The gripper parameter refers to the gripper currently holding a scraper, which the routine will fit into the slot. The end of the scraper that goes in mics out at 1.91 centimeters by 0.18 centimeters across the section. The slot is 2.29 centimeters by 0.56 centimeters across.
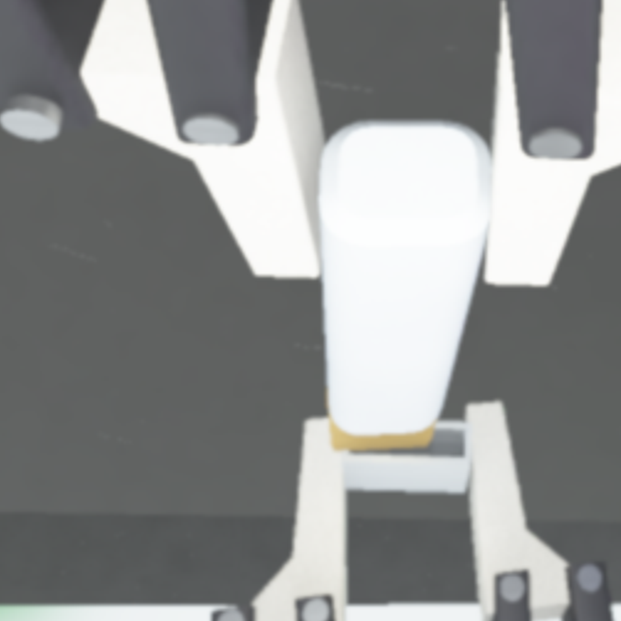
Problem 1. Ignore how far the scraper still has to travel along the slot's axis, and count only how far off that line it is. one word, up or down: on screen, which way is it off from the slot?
down
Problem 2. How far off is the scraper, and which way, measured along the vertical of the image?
1.4 mm toward the bottom
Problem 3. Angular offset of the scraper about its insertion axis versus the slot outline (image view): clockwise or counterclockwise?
counterclockwise
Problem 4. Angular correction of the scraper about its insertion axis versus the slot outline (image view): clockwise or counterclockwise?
clockwise
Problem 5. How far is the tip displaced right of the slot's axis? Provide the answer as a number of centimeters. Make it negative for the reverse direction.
-0.53
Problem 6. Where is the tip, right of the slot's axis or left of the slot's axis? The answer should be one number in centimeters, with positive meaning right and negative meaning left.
-0.53
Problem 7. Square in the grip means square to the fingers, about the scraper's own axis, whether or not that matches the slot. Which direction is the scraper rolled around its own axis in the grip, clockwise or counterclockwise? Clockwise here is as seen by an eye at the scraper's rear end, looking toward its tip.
Counterclockwise
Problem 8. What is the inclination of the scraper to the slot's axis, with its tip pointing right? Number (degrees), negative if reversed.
-2.4
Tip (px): (380, 446)
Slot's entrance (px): (407, 441)
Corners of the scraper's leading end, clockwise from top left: (333, 446), (426, 441), (426, 446), (333, 451)
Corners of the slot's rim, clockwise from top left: (351, 425), (465, 429), (464, 458), (348, 454)
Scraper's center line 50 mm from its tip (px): (388, 364)
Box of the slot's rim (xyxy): [348, 425, 465, 458]
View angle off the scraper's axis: 13.8°
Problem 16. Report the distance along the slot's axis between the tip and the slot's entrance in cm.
Unclear from nearly end-on: probably 0.00 to 0.80 cm. A look from the side would settle it.
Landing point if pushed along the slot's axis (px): (380, 448)
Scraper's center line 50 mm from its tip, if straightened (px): (375, 360)
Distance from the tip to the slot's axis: 0.55 cm
